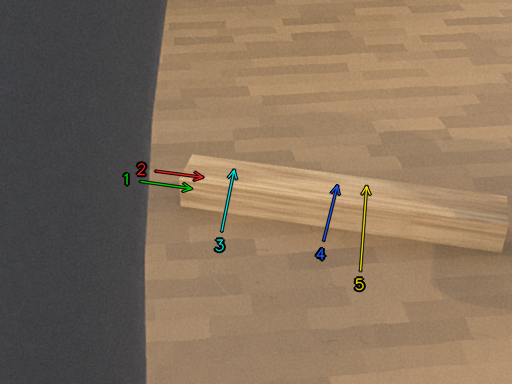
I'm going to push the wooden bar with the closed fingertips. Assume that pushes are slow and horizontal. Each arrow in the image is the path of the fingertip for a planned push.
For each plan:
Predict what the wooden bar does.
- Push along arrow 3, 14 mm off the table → It slides, and turns clockwise by about 15° (seen from above).
